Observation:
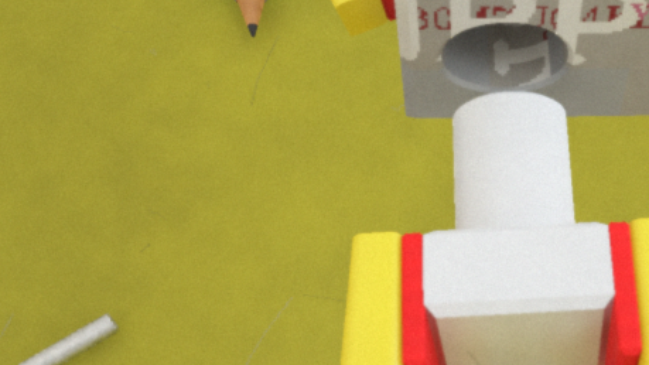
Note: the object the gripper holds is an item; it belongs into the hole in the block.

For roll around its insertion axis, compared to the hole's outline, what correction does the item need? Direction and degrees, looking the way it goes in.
Clockwise 4°
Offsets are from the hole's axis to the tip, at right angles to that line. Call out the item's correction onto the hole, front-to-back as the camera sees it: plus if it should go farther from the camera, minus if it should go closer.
-2 mm
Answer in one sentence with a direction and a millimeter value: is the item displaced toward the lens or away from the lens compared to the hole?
It is displaced 2 mm away from the lens.
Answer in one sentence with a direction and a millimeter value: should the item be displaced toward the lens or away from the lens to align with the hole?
It should be displaced 2 mm toward the lens.
